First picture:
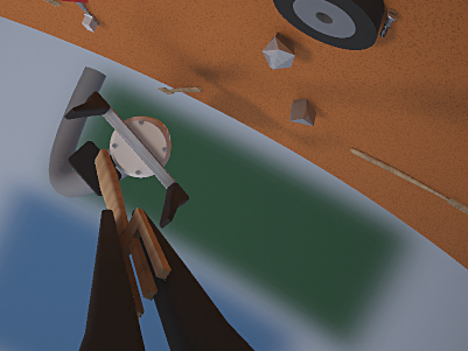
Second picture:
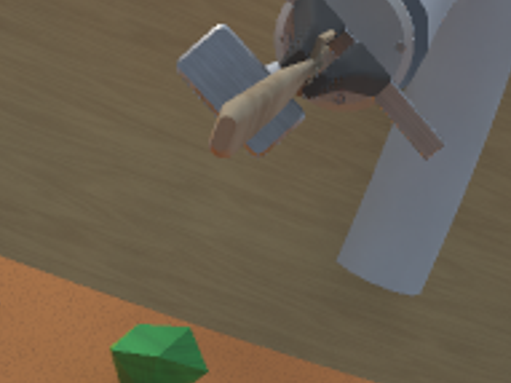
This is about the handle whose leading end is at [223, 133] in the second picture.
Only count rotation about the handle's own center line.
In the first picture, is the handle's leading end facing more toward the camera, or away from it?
Away
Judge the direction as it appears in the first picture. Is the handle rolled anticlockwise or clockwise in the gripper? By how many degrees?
27° clockwise
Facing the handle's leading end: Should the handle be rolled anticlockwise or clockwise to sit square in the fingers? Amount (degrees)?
27° clockwise
